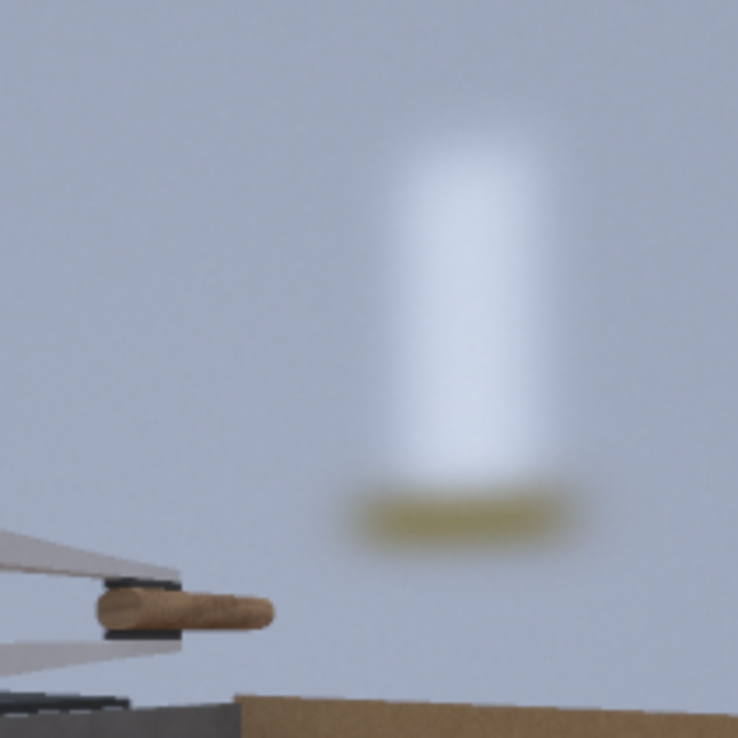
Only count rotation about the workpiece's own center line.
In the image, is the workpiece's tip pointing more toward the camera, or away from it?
away
